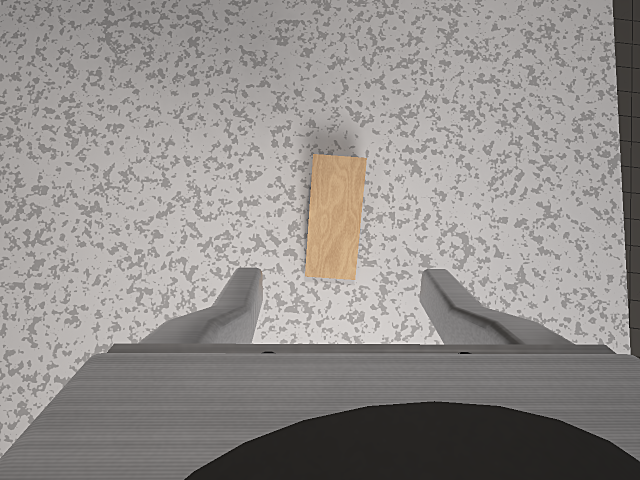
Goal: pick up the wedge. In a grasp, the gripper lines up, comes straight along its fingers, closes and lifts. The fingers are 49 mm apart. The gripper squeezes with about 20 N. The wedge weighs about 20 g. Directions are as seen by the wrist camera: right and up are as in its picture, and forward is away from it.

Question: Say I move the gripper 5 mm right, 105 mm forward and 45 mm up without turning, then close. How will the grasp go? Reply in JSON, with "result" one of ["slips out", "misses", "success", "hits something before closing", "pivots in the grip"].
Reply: {"result": "misses"}

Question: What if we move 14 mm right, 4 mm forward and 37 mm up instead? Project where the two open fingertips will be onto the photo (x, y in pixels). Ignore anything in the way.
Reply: (307, 168) and (460, 170)

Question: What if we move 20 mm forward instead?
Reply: (269, 279) and (405, 280)

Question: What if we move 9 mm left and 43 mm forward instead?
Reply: (256, 274) and (373, 275)

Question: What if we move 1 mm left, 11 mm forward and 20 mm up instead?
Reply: (264, 222) and (409, 224)

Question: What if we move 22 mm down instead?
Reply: (262, 355) and (420, 356)

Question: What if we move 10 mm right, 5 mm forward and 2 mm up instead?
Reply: (296, 277) and (447, 278)

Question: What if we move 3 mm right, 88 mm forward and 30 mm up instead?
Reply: (292, 209) and (385, 210)
